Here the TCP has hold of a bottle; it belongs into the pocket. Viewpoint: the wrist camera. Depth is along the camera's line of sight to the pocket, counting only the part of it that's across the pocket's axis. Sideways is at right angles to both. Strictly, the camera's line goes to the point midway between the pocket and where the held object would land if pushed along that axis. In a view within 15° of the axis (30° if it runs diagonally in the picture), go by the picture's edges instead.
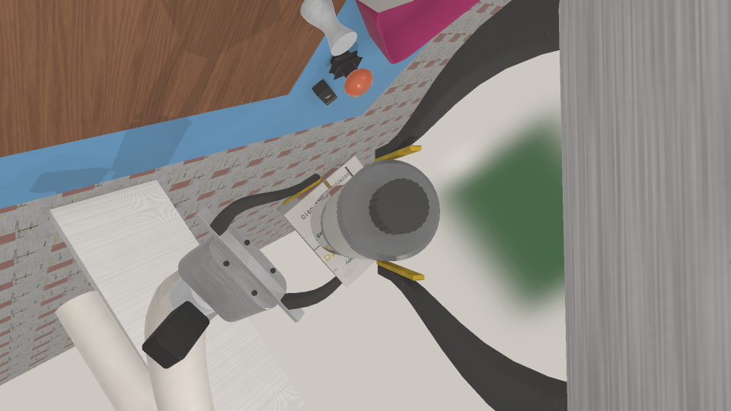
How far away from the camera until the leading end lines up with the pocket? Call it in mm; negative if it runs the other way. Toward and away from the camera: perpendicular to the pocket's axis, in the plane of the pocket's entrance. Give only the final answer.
-0.2
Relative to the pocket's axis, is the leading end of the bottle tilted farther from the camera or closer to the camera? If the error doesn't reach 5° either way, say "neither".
Farther
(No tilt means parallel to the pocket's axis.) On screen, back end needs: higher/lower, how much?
Lower, 8°
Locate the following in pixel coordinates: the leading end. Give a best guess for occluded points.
(355, 222)
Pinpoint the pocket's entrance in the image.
(345, 220)
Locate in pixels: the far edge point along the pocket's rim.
(376, 232)
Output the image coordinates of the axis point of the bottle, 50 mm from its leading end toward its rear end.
(377, 214)
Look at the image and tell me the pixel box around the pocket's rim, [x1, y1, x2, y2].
[310, 184, 379, 255]
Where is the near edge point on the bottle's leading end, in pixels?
(325, 211)
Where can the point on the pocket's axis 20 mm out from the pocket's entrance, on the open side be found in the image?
(354, 223)
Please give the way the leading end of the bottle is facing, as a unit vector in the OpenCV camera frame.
[-0.22, 0.11, 0.97]
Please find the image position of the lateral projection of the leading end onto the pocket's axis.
(354, 223)
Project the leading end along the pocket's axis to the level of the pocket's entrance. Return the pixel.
(346, 219)
